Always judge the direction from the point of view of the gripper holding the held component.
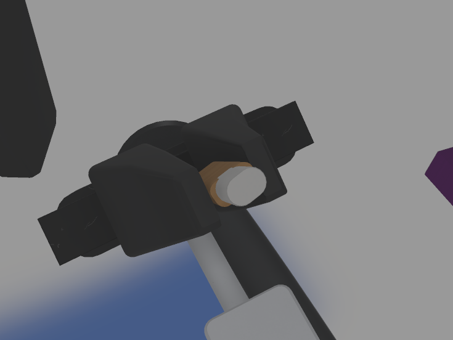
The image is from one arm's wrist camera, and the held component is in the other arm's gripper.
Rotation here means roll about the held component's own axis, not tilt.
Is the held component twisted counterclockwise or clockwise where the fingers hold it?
Clockwise
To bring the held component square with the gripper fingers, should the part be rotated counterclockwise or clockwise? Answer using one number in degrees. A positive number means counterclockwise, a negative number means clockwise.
12
